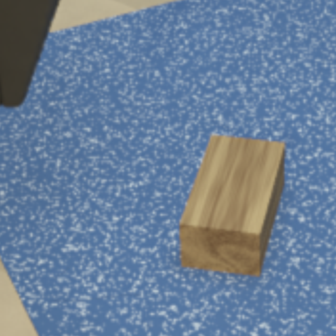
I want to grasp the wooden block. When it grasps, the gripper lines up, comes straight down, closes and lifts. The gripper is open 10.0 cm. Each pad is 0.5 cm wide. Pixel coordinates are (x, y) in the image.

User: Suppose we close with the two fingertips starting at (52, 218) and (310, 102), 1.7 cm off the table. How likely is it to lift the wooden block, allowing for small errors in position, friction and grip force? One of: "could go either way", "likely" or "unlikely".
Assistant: unlikely
